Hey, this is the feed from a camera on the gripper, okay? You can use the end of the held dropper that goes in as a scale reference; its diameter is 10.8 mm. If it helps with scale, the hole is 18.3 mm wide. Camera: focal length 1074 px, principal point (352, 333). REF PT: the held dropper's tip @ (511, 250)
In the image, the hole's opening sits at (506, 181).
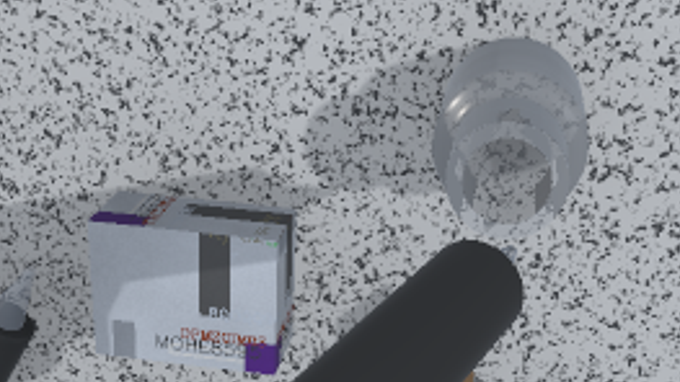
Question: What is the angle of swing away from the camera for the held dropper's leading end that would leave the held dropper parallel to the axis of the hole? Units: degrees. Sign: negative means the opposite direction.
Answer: 1
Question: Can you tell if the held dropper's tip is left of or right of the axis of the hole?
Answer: right
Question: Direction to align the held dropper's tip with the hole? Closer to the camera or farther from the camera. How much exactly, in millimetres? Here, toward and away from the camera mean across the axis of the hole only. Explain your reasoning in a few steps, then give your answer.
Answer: Leading end at (511, 250), hole at (506, 181)
Gap along the axis ≈ 11.0 mm
Pushed straight in, it lands at (512, 230)
Its miss has a component of 48.6 px farther from the camera
Scale that way ≈ 4.62 px/mm
Offset = 48.6 / 4.62 = 10.5 mm
So: closer, 10.5 mm
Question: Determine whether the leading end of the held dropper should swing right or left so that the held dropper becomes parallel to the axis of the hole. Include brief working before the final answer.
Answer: Leading end at (511, 250)
50 mm back along its center line: (406, 357)
If it were straight, that would be at (505, 369)
The difference has a component of 100.2 px left
At about 6.31 px/mm, that's 100.2 / 6.31 = 15.9 mm
Its tail end leans asin(15.9 / 50) = 19° that way, so its leading end points right
So: left
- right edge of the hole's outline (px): (552, 183)
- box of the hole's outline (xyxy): [462, 138, 552, 223]
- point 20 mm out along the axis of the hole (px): (504, 215)
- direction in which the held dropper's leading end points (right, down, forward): [0.46, -0.41, 0.79]
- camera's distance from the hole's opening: 22.2 cm
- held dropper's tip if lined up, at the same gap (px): (505, 199)
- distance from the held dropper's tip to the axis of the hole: 10.7 mm
